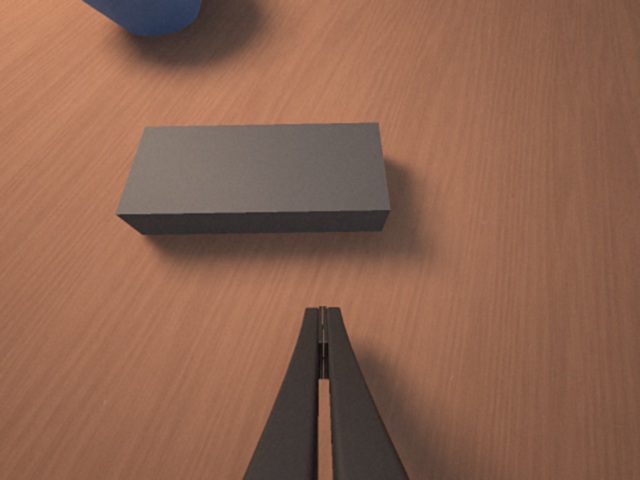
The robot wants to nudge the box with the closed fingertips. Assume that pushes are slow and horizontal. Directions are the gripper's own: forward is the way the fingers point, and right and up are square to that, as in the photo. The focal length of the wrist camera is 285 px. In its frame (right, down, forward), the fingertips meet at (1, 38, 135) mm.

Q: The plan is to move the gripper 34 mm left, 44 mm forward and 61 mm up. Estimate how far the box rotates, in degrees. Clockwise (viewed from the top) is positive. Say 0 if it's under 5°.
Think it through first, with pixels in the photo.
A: The push goes from (322, 321) to (263, 190).
In the photo, it goes mostly up.
The center of mass is at (261, 178).
The push's line passes through the center of mass.
Pushing up, through the center of mass, slides it with almost no turn.
Answer: 0
